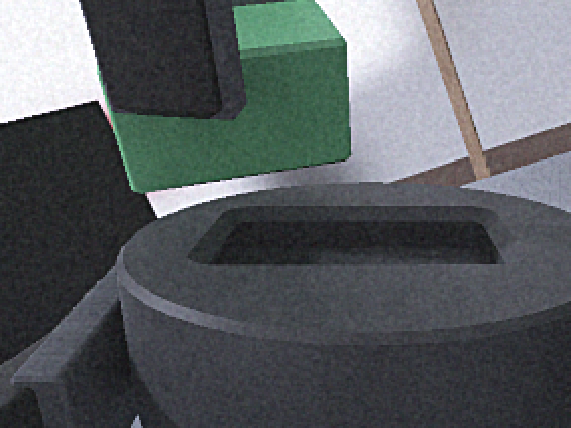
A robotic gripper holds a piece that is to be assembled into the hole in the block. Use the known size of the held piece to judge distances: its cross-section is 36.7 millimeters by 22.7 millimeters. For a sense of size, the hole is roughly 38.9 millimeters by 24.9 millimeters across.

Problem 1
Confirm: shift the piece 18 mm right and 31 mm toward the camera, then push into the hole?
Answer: No. Tilt the piece's tail end 3° right and 19° away from the camera, pivoting on its leading end. Twist it 16° clockwise, as seen from its tail end. Then make that move, and push it straight in.

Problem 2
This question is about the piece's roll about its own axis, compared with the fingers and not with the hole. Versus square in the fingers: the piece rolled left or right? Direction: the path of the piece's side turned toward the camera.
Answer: Right
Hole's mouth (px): (358, 231)
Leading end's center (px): (238, 148)
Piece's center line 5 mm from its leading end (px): (234, 122)
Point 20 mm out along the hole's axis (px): (356, 83)
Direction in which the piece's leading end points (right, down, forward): [0.02, 0.77, 0.64]
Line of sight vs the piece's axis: 62°
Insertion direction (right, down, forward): [0.00, 0.94, 0.35]
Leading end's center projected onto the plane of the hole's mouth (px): (241, 187)
